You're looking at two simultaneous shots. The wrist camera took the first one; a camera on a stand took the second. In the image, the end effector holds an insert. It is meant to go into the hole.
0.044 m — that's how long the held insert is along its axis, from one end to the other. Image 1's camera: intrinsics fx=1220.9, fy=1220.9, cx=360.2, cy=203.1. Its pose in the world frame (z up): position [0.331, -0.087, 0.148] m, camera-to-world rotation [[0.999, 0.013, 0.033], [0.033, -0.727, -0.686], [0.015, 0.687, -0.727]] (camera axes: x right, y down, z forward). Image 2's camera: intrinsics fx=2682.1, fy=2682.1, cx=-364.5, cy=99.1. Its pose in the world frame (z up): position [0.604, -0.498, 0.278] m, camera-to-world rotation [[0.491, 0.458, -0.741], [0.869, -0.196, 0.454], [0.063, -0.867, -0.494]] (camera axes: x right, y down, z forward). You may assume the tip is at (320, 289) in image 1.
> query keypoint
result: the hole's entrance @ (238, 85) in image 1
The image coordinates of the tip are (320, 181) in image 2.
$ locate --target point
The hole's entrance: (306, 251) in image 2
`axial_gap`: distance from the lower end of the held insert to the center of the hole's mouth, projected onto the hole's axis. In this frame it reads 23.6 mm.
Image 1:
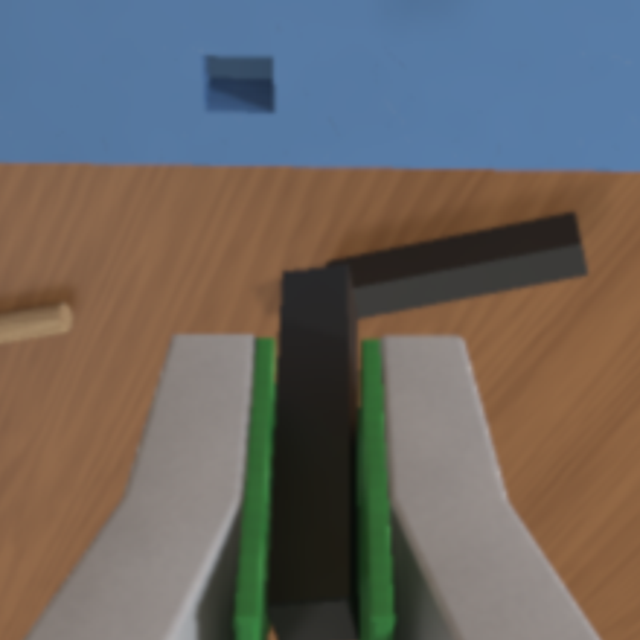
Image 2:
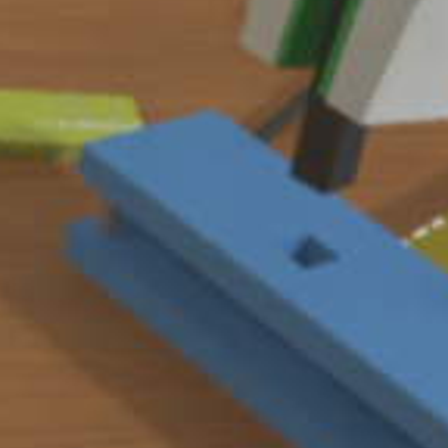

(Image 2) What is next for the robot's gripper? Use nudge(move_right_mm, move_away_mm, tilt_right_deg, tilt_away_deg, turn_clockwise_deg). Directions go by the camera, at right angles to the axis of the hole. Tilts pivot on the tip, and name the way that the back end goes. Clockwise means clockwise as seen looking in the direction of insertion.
nudge(0.2, 16.1, -2, -2, 10)

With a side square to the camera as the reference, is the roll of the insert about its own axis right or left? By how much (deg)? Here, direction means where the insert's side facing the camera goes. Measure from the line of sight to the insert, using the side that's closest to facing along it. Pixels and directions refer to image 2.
Hard to tell from this view: probably between 43° left and 12° left. I'd look again from closer, or from another side.

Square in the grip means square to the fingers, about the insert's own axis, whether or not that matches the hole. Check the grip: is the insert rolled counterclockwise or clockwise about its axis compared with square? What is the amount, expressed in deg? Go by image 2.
counterclockwise, 10°

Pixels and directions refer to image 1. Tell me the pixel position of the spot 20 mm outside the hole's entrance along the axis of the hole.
(228, 193)

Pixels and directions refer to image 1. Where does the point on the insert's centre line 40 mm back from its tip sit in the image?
(313, 588)

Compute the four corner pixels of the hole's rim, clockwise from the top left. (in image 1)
(201, 55), (273, 56), (274, 113), (205, 112)

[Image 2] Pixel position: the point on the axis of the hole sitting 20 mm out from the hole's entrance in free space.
(327, 155)

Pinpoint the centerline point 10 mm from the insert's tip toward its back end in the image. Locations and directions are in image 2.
(334, 129)

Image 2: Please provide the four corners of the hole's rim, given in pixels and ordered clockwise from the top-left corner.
(270, 244), (308, 233), (342, 258), (304, 269)

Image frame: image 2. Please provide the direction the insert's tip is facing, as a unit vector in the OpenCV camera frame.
[-0.10, 0.88, 0.47]

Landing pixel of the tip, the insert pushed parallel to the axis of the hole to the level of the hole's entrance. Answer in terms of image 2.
(295, 297)

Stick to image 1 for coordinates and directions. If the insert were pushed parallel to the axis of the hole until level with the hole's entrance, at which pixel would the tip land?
(321, 158)

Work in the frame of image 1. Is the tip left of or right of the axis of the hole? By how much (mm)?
right, 11.2 mm

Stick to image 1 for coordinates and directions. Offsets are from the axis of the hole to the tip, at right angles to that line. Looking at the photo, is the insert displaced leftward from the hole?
No

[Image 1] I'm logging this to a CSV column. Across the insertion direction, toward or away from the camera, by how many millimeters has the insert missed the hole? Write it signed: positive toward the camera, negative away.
-11.6

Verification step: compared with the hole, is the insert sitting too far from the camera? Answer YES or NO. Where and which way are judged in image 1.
YES
